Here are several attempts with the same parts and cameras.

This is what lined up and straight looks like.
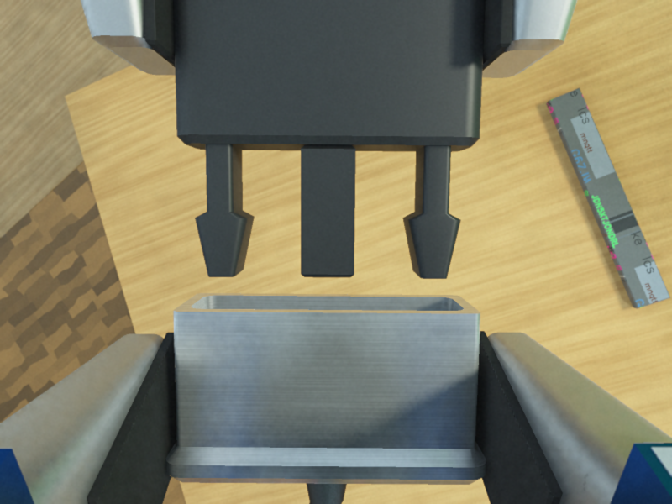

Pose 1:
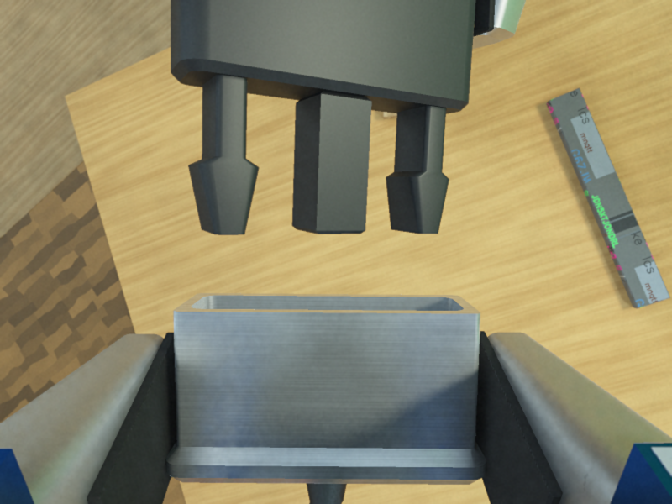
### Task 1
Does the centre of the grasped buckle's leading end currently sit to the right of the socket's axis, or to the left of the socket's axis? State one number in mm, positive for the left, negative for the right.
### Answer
0.1
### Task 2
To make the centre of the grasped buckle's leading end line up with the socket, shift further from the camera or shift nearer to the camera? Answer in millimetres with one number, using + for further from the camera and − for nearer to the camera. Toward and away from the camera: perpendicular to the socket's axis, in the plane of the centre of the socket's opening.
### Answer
2.7
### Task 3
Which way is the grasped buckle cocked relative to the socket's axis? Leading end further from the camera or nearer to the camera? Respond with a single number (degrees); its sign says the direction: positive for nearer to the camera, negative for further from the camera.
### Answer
-1
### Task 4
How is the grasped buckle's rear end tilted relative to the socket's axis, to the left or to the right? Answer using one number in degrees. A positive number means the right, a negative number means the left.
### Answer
2
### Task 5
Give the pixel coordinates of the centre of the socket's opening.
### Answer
(327, 302)
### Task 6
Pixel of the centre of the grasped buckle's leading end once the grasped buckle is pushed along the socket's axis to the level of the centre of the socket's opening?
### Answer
(327, 306)
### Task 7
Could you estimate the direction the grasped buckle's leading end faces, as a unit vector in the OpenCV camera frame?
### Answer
[-0.04, 0.99, 0.12]

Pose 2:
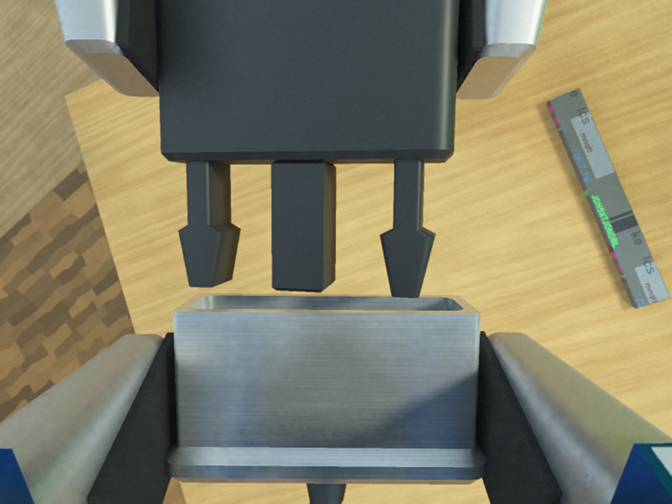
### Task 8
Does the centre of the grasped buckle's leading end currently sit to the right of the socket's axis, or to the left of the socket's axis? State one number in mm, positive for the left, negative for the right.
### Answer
3.3
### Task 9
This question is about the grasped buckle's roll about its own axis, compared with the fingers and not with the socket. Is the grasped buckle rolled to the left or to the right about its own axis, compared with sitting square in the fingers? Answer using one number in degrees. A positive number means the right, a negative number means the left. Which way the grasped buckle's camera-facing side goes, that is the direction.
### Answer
-12
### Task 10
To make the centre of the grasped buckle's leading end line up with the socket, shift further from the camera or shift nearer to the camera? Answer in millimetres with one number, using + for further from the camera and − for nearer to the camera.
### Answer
0.0
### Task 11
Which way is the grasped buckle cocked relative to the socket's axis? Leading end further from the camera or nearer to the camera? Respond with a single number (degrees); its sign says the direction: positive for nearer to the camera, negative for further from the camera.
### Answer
0
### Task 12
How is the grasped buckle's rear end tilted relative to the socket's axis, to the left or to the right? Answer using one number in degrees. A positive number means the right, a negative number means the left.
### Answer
0
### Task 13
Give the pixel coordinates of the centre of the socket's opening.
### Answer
(327, 302)
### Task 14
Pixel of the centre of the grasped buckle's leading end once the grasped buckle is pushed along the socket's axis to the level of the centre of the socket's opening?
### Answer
(305, 302)
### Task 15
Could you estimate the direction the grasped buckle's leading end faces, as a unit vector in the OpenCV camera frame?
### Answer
[-0.01, 0.99, 0.11]

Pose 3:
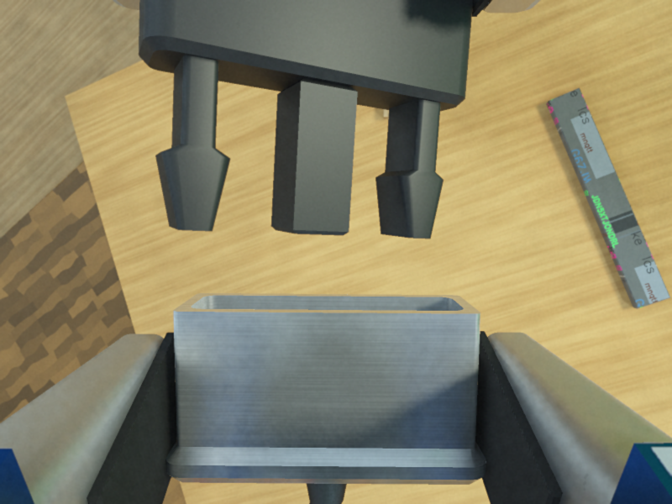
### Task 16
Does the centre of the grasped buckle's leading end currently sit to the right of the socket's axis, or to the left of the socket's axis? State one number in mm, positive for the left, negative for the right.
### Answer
2.6
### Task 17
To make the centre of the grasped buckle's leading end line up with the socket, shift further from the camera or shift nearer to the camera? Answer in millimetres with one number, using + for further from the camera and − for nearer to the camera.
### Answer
8.0
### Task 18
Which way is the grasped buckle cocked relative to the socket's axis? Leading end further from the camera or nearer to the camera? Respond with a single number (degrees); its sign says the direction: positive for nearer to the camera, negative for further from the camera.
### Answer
1
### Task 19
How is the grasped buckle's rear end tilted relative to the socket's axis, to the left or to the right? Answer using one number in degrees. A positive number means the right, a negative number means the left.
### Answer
3
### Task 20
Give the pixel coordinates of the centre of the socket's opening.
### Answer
(327, 302)
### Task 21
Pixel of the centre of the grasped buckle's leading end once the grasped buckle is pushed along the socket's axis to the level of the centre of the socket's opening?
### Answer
(308, 315)
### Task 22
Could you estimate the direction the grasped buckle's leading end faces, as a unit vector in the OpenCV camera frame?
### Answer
[-0.06, 0.99, 0.08]

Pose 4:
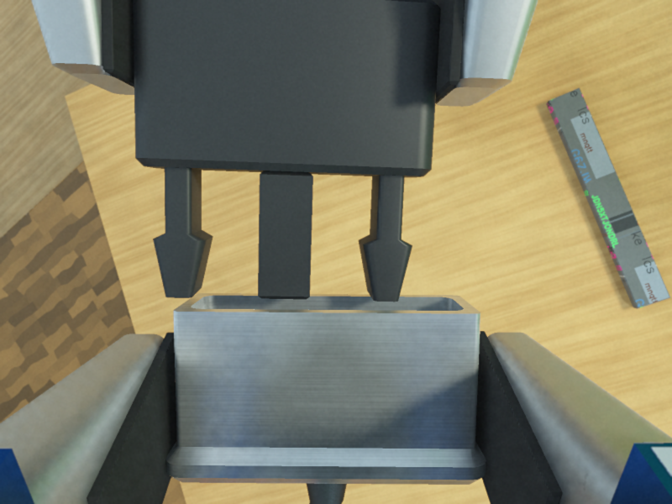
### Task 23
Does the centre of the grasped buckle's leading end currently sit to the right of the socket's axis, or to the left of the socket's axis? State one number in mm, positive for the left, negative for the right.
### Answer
6.2
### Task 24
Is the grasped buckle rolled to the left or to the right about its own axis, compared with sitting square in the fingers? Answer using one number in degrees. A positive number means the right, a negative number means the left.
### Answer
4
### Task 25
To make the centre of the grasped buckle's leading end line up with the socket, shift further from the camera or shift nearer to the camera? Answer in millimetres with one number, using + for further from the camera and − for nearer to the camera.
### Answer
-2.1
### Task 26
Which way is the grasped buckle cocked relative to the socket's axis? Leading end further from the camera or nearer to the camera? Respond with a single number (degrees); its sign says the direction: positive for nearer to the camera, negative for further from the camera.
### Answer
-1
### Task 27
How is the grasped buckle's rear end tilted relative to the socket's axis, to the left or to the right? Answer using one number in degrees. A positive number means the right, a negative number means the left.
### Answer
1
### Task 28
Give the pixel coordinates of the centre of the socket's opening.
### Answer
(327, 302)
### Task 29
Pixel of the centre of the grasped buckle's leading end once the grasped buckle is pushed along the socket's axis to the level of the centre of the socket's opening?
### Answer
(284, 299)
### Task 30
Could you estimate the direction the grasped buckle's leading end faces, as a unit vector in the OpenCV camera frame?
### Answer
[-0.03, 0.99, 0.12]

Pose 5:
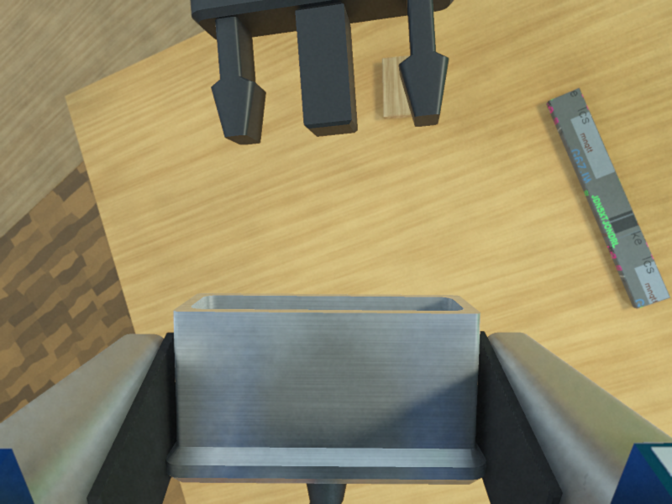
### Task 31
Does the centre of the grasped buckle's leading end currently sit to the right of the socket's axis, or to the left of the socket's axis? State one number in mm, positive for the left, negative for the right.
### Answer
-0.5
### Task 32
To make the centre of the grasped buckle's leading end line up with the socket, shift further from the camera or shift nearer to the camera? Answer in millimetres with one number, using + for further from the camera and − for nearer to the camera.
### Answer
-8.4
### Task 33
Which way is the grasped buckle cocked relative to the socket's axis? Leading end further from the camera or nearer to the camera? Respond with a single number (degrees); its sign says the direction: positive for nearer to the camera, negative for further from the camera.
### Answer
4
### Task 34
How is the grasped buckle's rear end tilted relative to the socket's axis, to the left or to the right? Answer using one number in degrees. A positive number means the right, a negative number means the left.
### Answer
-5
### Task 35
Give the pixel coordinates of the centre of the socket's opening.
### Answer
(327, 302)
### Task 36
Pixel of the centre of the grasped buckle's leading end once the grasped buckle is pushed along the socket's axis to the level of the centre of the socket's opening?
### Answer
(331, 291)
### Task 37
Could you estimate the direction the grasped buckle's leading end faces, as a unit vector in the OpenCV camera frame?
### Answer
[0.07, 1.00, 0.04]

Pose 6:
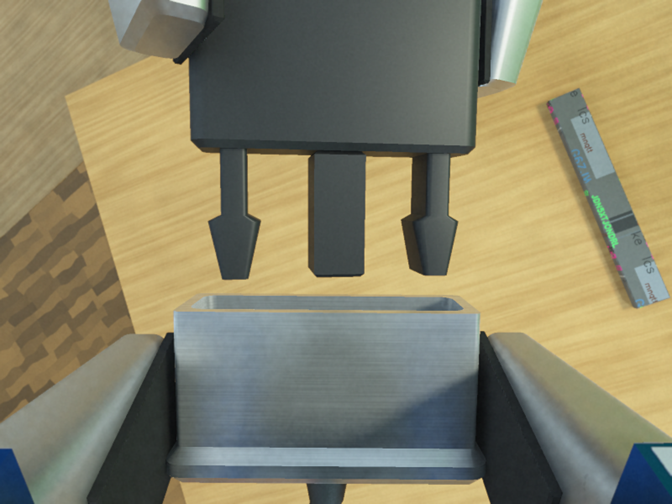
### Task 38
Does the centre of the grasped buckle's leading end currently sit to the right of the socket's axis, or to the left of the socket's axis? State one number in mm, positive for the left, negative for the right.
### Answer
-1.0
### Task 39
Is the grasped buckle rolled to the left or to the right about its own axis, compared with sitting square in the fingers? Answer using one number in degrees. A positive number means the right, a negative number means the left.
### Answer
-22
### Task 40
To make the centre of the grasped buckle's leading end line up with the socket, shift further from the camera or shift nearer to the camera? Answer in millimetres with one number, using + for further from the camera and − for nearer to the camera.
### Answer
-3.1
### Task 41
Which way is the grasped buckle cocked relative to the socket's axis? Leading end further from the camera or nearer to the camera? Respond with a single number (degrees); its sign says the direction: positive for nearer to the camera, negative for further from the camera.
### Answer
0
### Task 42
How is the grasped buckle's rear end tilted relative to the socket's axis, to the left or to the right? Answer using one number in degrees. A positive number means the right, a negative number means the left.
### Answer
0
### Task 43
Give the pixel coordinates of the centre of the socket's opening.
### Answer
(327, 302)
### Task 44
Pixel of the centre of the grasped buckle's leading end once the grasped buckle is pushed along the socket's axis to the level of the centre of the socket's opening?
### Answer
(334, 298)
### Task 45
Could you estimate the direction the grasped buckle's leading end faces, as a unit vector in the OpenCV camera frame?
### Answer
[-0.01, 0.99, 0.11]

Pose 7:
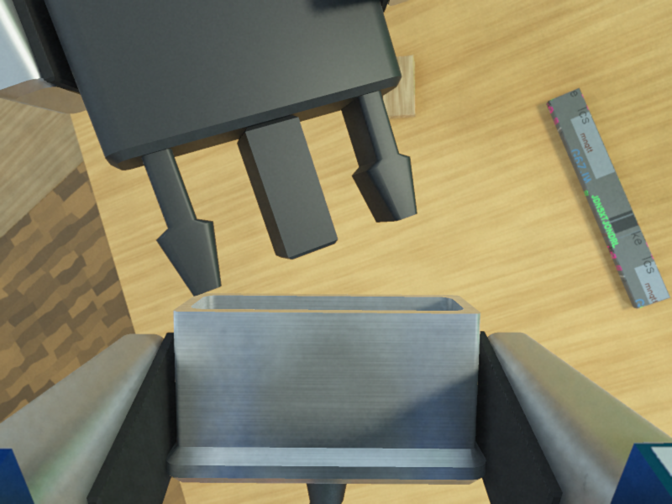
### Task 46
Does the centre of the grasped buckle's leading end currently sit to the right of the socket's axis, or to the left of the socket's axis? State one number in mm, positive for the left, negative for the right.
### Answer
3.0
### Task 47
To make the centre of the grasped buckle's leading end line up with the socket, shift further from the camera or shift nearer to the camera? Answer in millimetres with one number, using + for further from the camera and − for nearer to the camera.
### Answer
1.4
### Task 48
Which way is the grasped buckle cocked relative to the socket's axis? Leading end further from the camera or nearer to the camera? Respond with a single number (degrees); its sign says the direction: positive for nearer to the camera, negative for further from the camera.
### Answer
-1
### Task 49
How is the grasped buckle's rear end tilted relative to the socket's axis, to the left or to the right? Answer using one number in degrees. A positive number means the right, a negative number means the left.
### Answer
-18
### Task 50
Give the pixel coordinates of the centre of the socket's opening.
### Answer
(327, 302)
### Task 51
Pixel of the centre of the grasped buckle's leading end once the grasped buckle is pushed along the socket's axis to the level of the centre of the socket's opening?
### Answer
(306, 304)
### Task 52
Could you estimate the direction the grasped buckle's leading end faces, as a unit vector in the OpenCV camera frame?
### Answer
[0.31, 0.94, 0.14]
